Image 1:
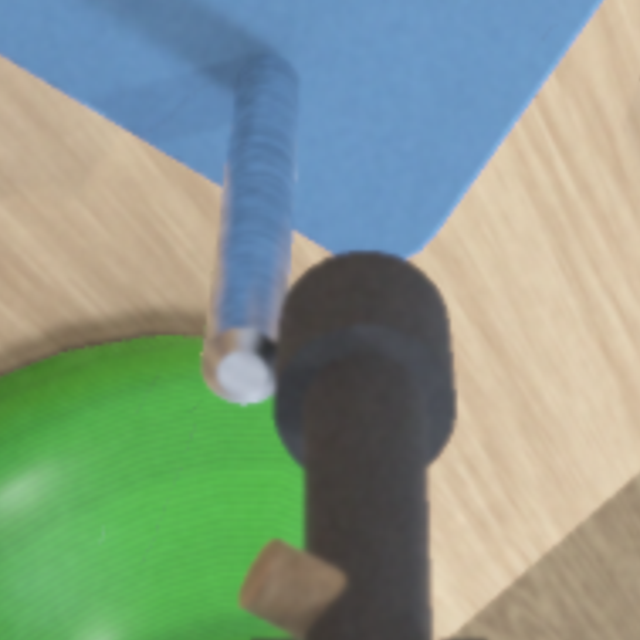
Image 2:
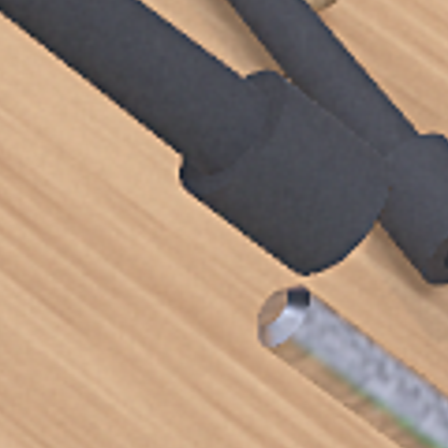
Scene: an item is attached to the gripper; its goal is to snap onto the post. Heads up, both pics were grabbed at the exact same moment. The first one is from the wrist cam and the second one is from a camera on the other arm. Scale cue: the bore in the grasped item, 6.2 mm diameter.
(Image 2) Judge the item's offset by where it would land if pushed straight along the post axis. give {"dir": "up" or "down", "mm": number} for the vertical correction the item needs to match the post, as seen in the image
{"dir": "down", "mm": 9}

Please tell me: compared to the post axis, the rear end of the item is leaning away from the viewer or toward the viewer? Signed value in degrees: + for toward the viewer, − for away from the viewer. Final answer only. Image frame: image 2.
0.0
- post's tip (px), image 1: [242, 374]
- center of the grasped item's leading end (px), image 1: [363, 328]
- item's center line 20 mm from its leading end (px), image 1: [365, 472]
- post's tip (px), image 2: [272, 307]
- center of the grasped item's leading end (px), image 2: [339, 214]
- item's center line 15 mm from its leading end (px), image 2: [202, 109]
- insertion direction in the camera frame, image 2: [0.69, 0.56, 0.46]
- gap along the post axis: 0 mm
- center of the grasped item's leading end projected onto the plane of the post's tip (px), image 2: [340, 215]
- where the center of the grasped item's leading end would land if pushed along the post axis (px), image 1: [363, 327]
